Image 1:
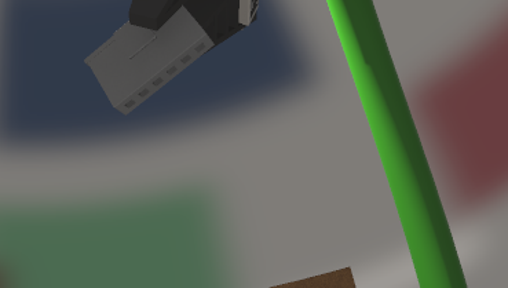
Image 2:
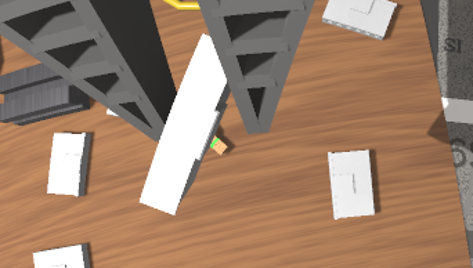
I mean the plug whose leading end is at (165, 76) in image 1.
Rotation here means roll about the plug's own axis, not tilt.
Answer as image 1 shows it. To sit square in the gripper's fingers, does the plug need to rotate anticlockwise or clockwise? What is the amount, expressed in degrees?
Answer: 28 deg clockwise

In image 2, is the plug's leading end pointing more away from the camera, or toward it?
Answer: away

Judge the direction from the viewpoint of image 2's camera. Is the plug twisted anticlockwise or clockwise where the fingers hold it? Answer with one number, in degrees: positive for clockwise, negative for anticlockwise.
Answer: 28
